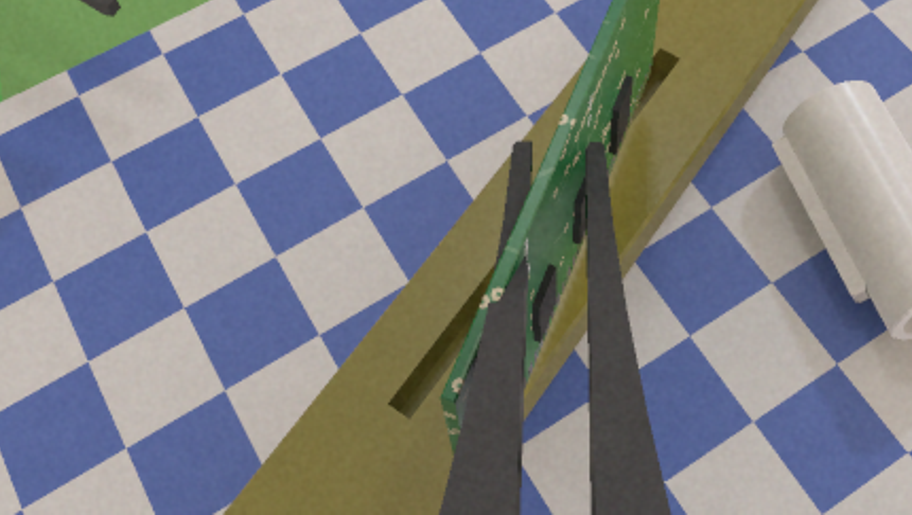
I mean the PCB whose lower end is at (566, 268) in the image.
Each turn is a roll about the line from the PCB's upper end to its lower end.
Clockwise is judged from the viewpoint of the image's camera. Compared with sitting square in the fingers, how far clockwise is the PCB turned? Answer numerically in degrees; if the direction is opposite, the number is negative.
20

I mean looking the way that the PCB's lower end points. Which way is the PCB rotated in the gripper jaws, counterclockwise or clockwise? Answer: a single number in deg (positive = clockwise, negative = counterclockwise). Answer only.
20
